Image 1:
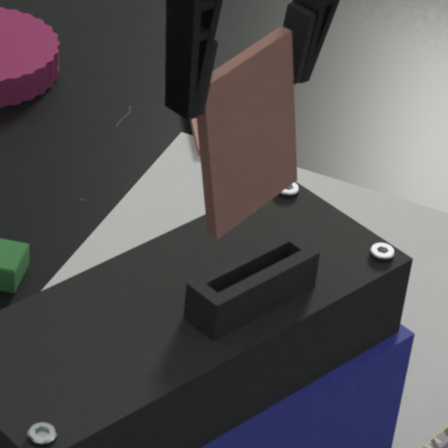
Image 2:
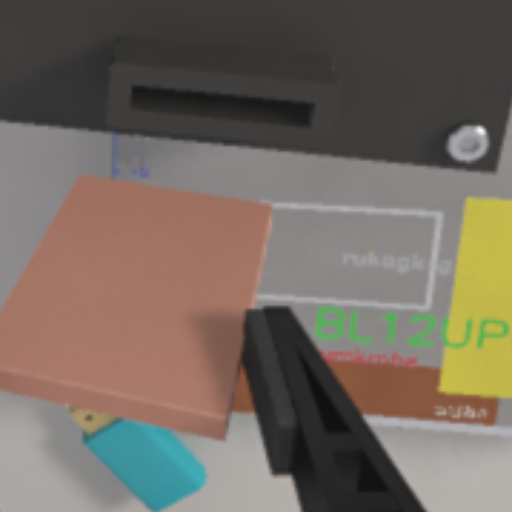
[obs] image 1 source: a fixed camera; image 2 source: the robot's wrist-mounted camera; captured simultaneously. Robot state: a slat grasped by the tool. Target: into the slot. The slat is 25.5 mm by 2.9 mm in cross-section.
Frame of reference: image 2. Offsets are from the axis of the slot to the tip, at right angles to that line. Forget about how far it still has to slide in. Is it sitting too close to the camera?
No
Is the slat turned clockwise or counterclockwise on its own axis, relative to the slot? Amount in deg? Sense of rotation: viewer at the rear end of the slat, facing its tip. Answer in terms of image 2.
counterclockwise, 3 degrees
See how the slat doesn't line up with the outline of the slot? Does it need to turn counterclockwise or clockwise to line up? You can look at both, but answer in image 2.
clockwise
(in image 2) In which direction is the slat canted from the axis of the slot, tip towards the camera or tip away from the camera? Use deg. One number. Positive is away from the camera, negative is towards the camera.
+2
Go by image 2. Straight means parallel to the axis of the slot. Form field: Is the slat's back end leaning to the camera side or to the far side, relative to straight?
The back end leans 2° to the camera side.
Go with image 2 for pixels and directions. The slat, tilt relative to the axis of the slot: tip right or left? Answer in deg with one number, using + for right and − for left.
+10
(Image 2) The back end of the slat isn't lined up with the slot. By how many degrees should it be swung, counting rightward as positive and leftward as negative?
+10°
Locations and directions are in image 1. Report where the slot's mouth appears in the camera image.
[254, 266]
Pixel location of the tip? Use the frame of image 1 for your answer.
[253, 207]
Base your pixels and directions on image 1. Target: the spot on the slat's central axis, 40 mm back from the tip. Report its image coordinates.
[243, 60]
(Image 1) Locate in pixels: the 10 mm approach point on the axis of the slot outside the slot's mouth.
[258, 231]
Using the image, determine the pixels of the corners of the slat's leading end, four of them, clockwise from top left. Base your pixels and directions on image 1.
[207, 234], [287, 175], [297, 181], [217, 240]
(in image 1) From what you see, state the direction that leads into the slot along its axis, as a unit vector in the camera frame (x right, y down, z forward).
[-0.06, 0.82, 0.57]
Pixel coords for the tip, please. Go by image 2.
[173, 197]
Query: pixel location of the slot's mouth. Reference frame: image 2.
[220, 106]
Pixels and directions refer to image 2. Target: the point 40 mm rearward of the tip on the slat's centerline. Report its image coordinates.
[96, 394]
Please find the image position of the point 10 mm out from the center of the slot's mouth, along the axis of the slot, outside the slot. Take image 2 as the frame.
[222, 138]
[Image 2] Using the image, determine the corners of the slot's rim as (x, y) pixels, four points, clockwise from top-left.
[131, 84], [314, 103], [310, 128], [129, 109]
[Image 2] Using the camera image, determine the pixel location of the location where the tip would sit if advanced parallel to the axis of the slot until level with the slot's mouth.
[174, 122]
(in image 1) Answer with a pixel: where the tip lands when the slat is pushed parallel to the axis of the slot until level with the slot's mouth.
[244, 284]
